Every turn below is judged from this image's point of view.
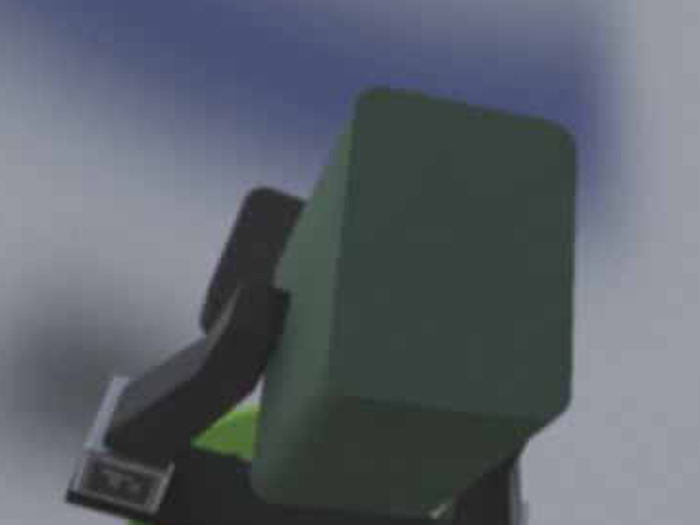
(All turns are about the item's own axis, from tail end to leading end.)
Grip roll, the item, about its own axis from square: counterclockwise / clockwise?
Counterclockwise
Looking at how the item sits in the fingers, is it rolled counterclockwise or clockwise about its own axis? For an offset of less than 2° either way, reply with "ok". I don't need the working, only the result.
Counterclockwise
